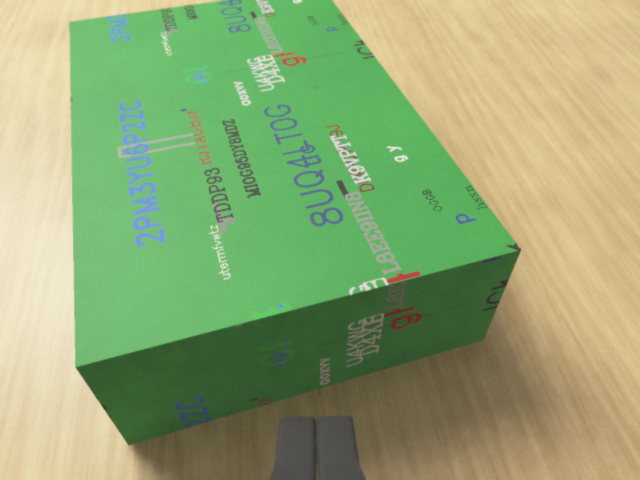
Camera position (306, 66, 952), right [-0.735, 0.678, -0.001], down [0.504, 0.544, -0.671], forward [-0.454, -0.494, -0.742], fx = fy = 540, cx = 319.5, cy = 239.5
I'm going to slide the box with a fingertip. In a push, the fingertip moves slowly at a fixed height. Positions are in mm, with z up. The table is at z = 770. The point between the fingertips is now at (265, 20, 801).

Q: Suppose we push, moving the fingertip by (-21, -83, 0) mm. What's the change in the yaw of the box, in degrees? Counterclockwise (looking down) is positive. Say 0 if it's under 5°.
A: -12

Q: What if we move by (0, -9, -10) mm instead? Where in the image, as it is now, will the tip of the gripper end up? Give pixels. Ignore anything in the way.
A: (297, 427)
